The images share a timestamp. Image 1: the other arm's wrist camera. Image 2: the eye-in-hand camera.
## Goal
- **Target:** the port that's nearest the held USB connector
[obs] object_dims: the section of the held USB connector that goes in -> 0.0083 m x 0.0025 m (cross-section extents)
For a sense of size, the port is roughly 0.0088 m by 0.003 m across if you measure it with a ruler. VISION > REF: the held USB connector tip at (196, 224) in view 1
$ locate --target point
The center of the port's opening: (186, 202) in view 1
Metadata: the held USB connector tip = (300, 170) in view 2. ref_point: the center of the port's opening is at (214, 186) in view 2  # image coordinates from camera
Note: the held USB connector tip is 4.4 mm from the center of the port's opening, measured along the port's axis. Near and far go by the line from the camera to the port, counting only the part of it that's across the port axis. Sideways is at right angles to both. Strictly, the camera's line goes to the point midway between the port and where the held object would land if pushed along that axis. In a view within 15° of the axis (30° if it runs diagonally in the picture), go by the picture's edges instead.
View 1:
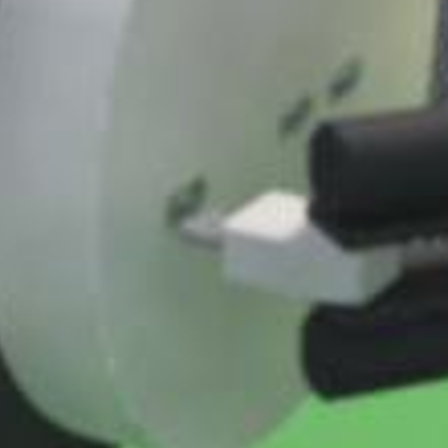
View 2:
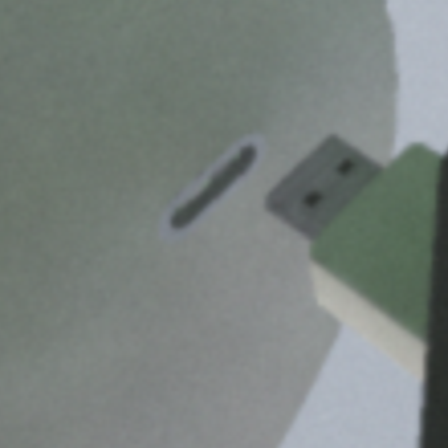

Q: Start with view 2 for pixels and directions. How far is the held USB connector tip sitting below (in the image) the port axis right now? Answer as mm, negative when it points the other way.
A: -4.8
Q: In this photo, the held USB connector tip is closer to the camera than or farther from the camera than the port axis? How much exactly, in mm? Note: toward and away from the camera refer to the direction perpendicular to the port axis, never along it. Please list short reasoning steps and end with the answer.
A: View 2: tip at (300, 170), port at (214, 186)
View 1: tip at (196, 224), port at (186, 202)
Let g be the gap along the axis, d the offset away from view 2's camera, and s the offset downward in view 2
s ≈ -4.8 mm
In view 2 it looks 4.6 mm out along the axis: 0.84 g + 0.55 d + 0.02 s = 4.6
In view 1 it looks 1.9 mm out along the axis: 0.89 g - 0.33 d + 0.31 s = 1.9
Solving: g = 4.5 mm, d = 1.7 mm
Answer: Farther, 1.7 mm
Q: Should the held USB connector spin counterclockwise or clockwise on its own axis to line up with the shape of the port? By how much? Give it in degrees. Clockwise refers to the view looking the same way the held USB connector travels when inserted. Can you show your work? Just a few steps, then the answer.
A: Across its tip, its midline runs from (262, 206) to (335, 136)
Matched to the port, that would run from (262, 208) to (335, 135)
So it's rolled about 3° clockwise
Answer: Counterclockwise, 3°
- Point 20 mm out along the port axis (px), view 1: (329, 236)
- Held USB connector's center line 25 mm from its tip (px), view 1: (379, 265)
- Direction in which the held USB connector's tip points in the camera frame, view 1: [-0.87, -0.26, 0.43]
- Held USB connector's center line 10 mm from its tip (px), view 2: (395, 237)
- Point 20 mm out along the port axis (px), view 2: (403, 332)
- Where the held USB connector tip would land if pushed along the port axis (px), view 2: (262, 143)
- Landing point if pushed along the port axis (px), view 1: (165, 216)
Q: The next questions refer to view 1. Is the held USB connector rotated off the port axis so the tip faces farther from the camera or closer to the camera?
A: Farther
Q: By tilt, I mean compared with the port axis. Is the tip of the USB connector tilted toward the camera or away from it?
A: away
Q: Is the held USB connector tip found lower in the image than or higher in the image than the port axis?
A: Lower
